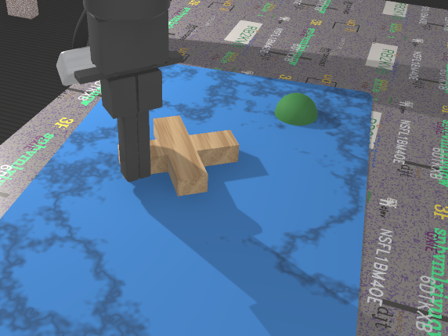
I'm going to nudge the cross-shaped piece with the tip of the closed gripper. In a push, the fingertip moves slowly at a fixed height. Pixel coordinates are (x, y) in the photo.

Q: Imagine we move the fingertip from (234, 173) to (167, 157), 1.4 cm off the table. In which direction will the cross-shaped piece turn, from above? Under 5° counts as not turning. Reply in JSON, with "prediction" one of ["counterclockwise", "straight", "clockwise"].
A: {"prediction": "clockwise"}
